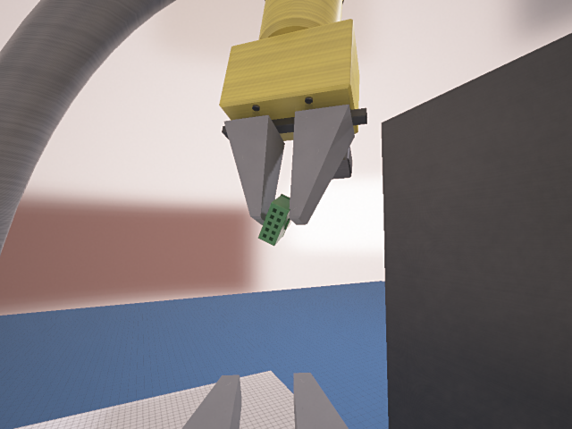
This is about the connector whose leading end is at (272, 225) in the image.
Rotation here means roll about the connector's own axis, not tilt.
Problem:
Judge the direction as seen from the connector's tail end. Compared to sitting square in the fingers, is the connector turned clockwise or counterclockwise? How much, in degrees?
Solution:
Counterclockwise, 28 degrees
